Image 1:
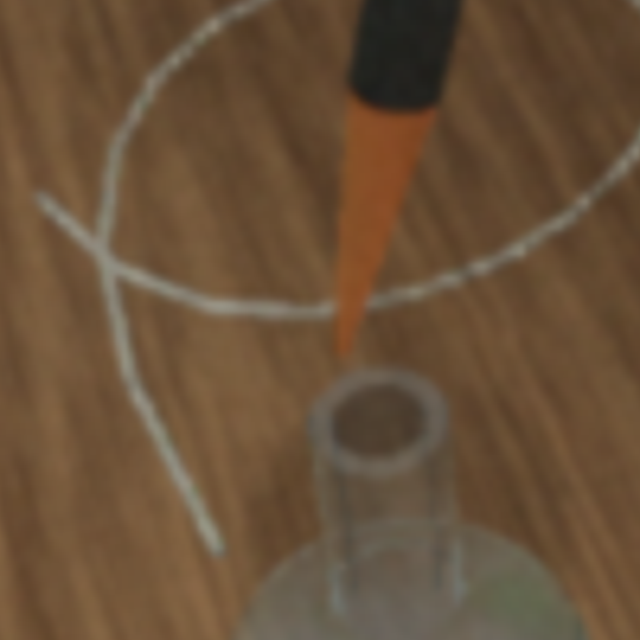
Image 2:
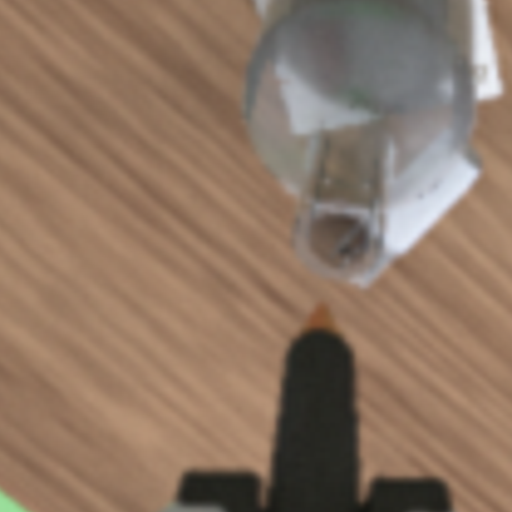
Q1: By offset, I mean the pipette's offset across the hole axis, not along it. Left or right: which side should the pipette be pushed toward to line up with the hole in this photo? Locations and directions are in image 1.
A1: right

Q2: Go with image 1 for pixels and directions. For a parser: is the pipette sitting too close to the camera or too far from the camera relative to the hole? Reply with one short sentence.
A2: It is too close to the camera.

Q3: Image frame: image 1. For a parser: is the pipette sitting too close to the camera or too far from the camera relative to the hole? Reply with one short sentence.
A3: It is too close to the camera.

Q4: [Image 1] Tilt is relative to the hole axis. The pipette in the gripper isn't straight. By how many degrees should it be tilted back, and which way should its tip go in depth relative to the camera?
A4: 14°, tip away from the camera

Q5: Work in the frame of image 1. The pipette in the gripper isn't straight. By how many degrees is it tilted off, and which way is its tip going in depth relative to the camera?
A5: 14°, tip toward the camera

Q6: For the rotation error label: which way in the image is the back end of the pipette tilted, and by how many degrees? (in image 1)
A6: Right, 16°

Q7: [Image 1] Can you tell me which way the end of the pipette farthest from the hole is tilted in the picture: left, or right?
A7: Right

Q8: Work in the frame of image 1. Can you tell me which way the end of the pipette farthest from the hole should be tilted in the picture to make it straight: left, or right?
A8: Left
